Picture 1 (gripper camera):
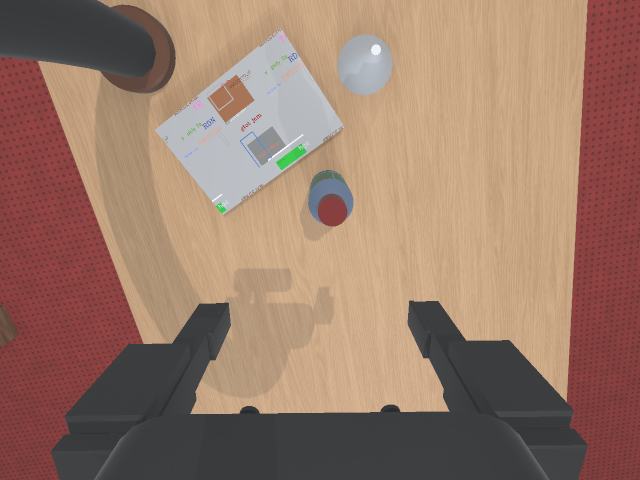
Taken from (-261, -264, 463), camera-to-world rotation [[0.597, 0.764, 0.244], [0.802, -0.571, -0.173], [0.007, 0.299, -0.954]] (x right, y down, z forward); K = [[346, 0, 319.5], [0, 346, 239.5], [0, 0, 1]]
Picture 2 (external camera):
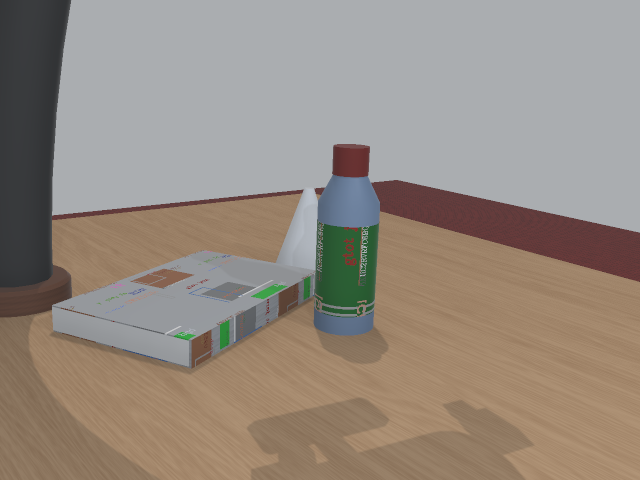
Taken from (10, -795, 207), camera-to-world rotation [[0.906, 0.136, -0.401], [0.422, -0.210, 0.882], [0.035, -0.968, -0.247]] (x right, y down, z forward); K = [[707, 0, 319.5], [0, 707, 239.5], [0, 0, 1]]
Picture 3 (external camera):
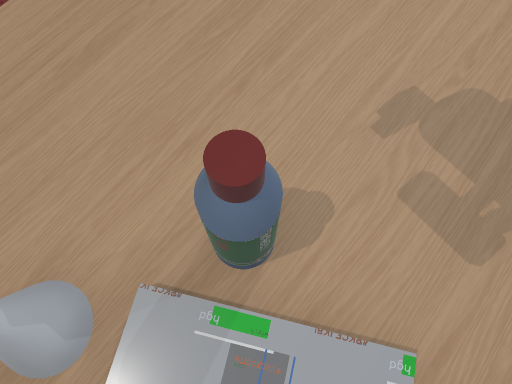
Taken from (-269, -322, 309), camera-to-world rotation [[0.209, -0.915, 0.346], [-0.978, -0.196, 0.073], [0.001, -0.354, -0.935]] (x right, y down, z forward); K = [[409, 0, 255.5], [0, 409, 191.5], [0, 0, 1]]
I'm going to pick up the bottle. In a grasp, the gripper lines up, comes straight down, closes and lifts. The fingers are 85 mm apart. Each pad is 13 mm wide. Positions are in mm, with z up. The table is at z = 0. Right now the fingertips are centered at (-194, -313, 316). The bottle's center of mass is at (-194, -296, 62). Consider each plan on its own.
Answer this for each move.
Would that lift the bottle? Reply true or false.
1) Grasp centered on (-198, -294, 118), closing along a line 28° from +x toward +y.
true
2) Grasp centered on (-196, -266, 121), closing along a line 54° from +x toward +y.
false
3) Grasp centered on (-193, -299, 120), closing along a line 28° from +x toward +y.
true
